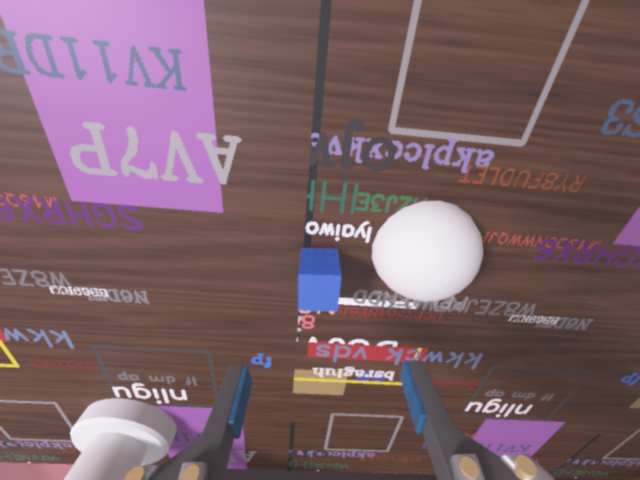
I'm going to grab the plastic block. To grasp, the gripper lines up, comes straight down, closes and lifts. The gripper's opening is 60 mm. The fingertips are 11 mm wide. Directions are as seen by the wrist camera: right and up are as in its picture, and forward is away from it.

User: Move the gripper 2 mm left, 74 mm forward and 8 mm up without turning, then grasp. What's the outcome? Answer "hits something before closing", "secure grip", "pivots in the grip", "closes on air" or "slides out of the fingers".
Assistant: closes on air
